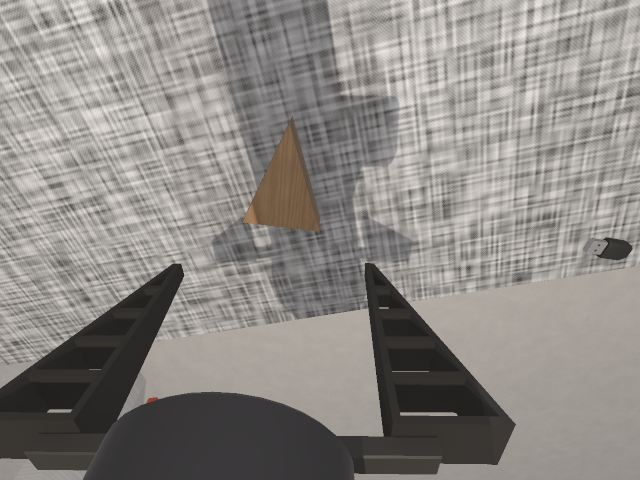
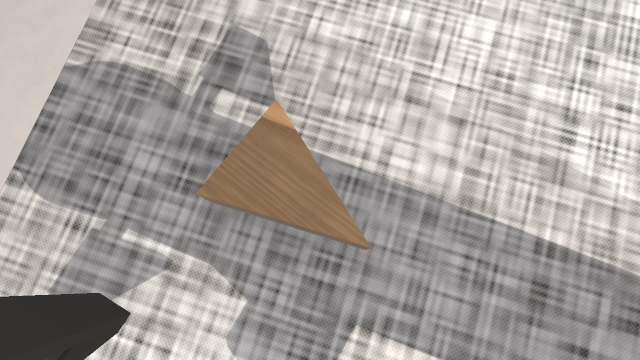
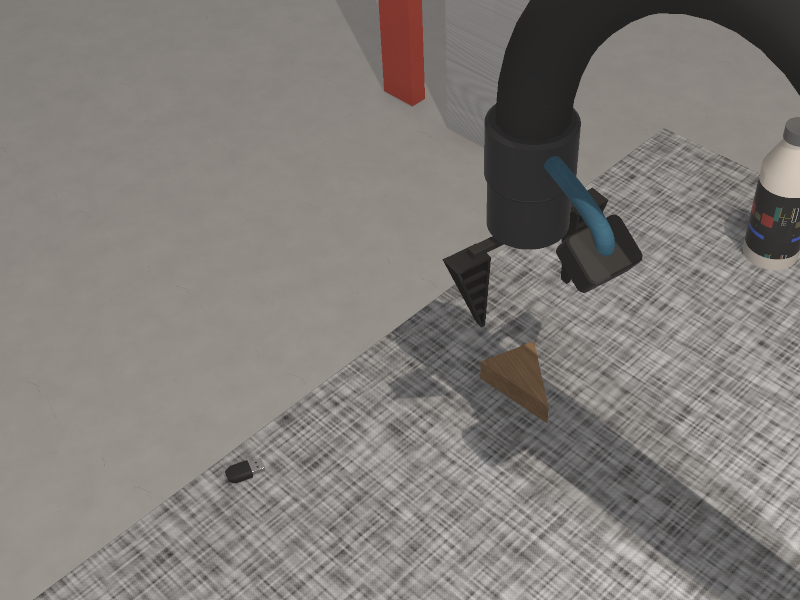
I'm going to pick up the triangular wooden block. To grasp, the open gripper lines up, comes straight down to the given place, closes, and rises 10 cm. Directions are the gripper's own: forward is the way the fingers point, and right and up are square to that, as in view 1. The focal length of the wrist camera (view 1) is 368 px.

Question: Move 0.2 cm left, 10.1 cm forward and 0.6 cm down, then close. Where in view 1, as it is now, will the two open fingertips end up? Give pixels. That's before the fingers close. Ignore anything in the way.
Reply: (228, 193) and (350, 193)

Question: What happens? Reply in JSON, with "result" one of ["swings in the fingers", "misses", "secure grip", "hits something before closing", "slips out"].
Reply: {"result": "secure grip"}

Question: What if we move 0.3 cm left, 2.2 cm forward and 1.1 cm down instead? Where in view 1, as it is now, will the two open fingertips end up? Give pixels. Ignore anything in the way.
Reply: (196, 262) and (355, 261)
